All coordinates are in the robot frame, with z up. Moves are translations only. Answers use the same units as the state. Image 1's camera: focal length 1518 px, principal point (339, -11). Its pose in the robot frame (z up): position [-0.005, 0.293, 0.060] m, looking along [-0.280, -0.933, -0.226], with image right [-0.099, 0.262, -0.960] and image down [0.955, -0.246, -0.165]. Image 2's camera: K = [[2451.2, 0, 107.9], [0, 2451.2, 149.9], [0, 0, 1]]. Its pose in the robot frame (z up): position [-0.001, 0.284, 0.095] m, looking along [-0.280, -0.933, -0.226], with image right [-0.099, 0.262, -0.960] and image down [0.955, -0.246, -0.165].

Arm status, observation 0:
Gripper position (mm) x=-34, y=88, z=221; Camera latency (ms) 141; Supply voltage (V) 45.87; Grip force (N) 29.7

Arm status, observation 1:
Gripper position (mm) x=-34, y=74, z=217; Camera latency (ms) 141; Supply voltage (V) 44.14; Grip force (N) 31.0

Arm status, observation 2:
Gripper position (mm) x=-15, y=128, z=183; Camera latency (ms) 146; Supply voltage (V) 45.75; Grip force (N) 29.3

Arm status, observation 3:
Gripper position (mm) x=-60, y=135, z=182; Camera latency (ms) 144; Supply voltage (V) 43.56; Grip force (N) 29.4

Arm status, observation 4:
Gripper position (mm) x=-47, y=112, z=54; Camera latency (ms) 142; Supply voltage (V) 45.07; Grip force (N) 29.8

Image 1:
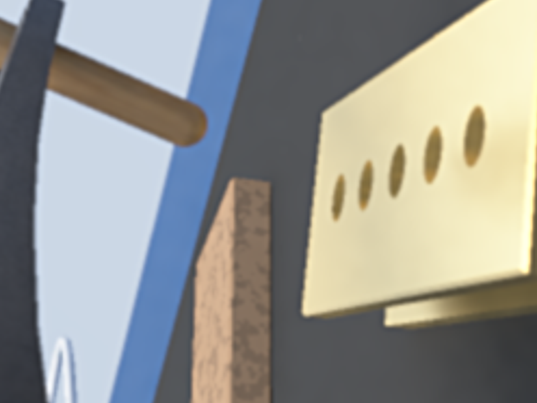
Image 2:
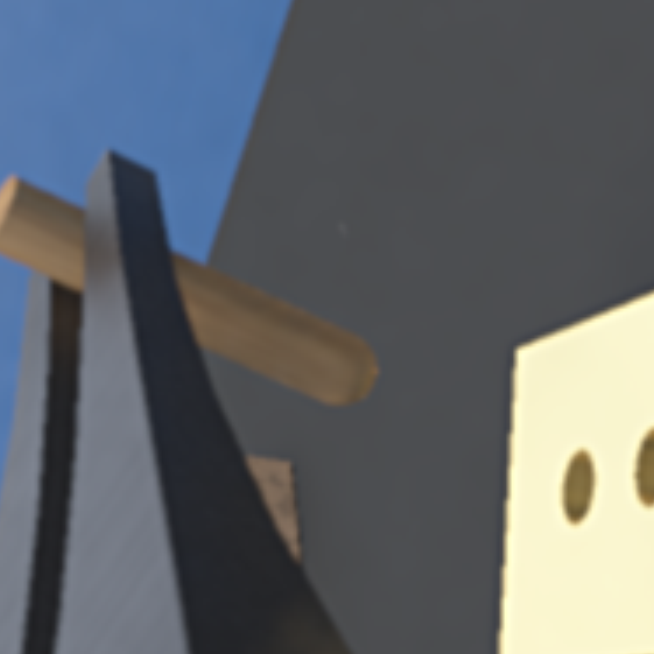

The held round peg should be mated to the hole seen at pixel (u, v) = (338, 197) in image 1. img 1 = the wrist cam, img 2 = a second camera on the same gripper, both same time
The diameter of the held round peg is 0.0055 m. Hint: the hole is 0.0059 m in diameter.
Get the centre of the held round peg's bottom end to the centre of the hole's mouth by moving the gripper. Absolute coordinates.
x=-42, y=112, z=37

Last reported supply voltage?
45.07 V

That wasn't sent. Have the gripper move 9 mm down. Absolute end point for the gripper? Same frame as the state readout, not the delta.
x=-47, y=112, z=45
